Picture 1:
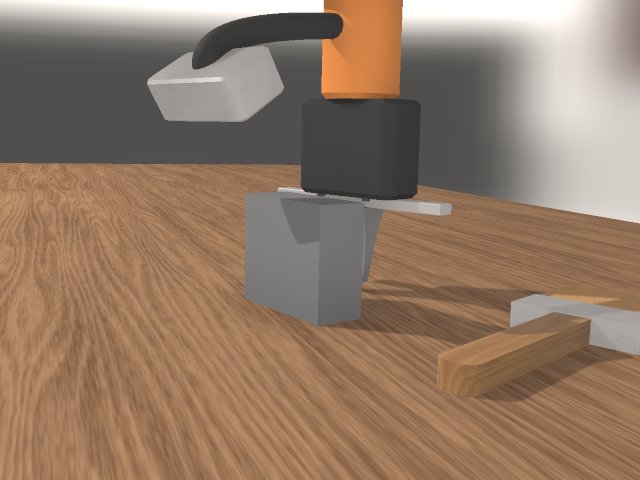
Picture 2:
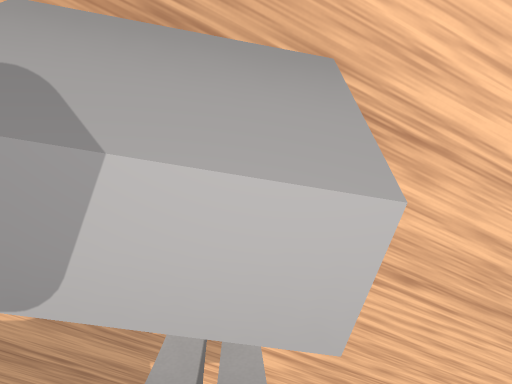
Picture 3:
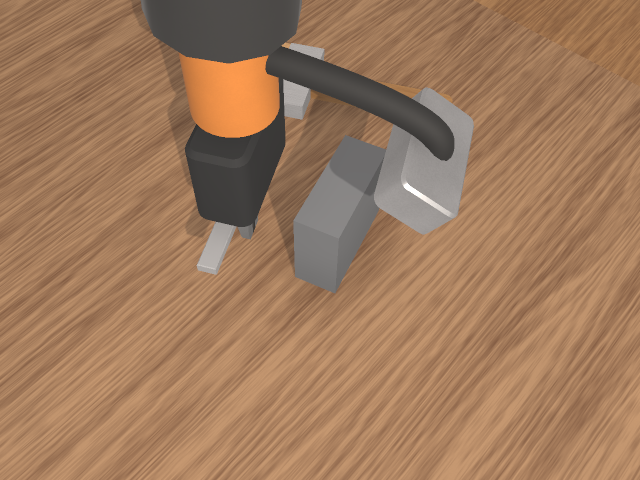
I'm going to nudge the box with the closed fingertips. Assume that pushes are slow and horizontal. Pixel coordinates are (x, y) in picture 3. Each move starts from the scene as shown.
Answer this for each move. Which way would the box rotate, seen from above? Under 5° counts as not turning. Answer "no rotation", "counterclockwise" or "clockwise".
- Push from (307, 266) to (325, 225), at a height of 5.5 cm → no rotation
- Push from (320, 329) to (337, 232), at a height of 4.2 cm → no rotation
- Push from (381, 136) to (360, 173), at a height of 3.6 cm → no rotation
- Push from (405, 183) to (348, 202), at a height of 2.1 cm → counterclockwise
